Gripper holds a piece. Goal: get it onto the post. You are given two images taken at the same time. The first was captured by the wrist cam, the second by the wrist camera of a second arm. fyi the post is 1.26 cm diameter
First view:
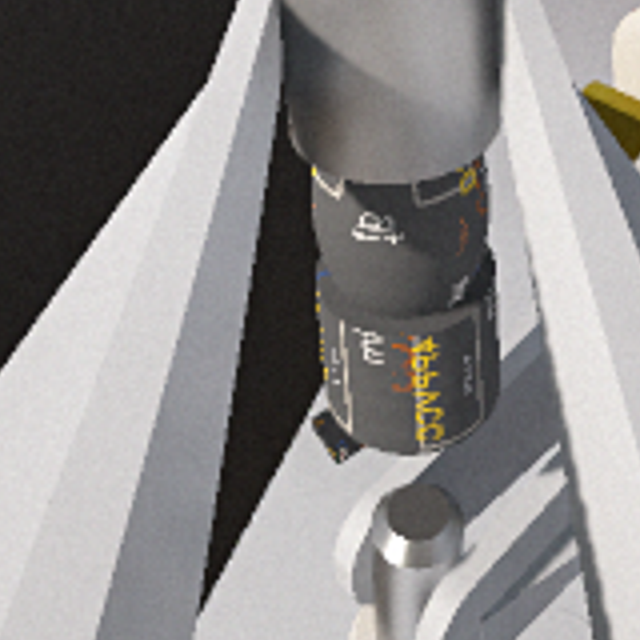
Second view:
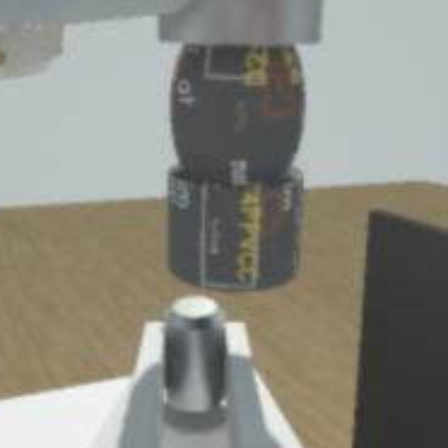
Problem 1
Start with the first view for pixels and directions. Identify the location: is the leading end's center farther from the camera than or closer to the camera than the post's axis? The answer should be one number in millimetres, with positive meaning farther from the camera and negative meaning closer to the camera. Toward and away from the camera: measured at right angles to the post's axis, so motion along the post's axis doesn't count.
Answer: 10

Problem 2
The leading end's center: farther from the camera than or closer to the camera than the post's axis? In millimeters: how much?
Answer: 10 mm farther
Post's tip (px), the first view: (417, 511)
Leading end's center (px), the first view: (413, 381)
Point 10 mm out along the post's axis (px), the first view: (415, 449)
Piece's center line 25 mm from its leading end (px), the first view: (402, 224)
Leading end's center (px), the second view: (232, 266)
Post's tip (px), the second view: (194, 306)
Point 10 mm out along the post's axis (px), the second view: (193, 260)
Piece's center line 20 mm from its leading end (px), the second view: (235, 161)
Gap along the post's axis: 11 mm
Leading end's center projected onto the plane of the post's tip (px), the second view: (232, 321)
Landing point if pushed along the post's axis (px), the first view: (415, 448)
